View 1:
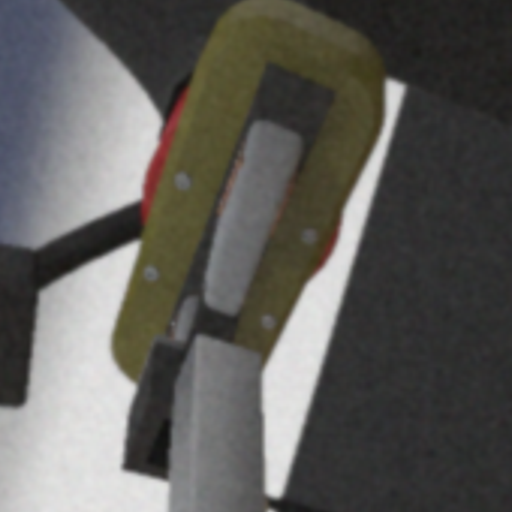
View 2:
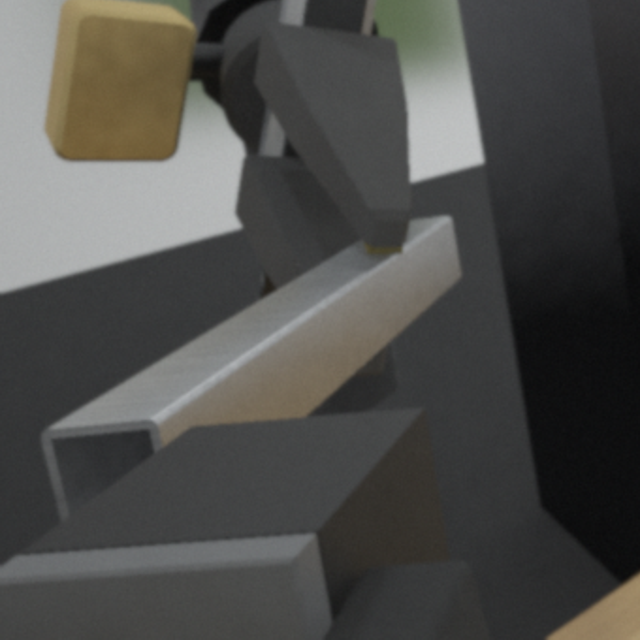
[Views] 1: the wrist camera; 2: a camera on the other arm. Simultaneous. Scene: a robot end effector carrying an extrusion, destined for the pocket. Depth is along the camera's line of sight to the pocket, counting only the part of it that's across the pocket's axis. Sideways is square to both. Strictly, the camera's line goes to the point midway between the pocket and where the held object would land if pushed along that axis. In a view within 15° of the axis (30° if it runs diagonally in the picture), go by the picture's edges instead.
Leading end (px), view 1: (218, 371)
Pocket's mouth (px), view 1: (185, 449)
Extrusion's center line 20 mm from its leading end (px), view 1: (217, 434)
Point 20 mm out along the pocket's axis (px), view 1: (182, 508)
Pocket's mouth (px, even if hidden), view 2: (329, 525)
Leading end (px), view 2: (111, 481)
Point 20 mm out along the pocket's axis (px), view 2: (410, 430)
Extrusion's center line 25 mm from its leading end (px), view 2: (244, 383)
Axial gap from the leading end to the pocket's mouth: 8 mm
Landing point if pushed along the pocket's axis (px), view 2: (53, 523)
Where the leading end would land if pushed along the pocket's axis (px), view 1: (218, 348)

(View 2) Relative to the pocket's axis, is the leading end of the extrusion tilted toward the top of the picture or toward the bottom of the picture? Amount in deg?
0°

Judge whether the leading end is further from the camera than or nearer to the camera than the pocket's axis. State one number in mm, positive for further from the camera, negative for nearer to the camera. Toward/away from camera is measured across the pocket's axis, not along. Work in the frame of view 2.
+24

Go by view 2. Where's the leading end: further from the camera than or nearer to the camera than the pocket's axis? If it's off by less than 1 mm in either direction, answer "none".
Further

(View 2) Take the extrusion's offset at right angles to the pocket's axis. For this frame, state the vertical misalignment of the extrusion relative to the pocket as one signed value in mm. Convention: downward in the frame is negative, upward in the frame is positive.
+21 mm

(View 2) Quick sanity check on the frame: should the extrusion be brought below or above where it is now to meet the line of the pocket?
Below

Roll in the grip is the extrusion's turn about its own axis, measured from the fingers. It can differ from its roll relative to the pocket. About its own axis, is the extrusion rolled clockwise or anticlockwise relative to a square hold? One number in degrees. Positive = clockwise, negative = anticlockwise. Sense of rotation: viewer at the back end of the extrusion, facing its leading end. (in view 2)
+20

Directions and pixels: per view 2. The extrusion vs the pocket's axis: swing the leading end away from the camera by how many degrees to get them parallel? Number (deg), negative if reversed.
0

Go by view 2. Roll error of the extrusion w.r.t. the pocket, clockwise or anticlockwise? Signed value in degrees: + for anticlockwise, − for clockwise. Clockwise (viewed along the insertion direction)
-1

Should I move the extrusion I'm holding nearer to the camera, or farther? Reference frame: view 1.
I should move it farther.
